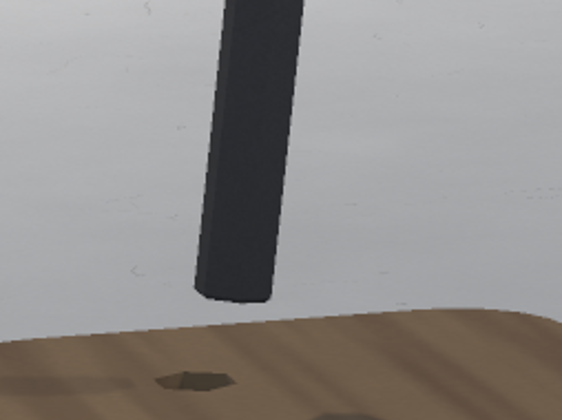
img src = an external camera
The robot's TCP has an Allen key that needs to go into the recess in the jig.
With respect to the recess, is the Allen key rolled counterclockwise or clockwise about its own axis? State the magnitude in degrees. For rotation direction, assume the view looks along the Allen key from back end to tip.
1° clockwise
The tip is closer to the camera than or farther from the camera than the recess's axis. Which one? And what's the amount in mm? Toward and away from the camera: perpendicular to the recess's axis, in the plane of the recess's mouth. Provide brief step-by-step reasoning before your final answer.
Tip at (231, 297), recess at (195, 381)
Gap along the axis ≈ 7.4 mm
Pushed straight in, it lands at (232, 381)
Its miss has a component of 0.4 px closer to the camera
Scale that way ≈ 2.73 px/mm
Offset = 0.4 / 2.73 = 0.1 mm
=> 0.1 mm closer
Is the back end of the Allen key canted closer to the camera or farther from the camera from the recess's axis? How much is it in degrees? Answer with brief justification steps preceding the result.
If it were straight, the Allen key would be seen about 77° from end-on
It's seen about 81° from end-on
Its back end leans 81 - 77 = 4° farther from the camera, so its tip points closer to the camera
=> 4° farther
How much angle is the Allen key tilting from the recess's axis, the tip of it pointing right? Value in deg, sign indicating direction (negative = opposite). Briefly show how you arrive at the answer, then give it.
Tip at (231, 297)
20 mm back along its center line: (257, 68)
If it were straight, that would be at (230, 69)
The difference has a component of 27.1 px right
At about 11.78 px/mm, that's 27.1 / 11.78 = 2.3 mm
Its back end leans asin(2.3 / 20) = 7° that way, so its tip points left
=> -7
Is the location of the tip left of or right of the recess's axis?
right
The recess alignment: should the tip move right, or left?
left
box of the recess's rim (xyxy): [154, 371, 236, 391]
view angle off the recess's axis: 76°
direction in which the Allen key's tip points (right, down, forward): [-0.08, 0.98, 0.20]
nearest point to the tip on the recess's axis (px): (194, 298)
